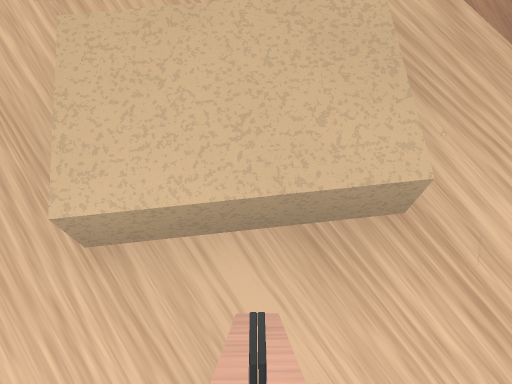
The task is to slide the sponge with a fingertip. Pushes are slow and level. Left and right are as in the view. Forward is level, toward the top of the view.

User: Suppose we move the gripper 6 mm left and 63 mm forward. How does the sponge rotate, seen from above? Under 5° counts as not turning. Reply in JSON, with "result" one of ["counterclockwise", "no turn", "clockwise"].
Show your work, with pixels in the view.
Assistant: The push goes from (257, 323) to (237, 108).
In the view, it goes mostly up.
The center of mass is at (234, 116).
The push's line passes through the center of mass.
Pushing up, through the center of mass, slides it with almost no turn.
Answer: {"result": "no turn"}
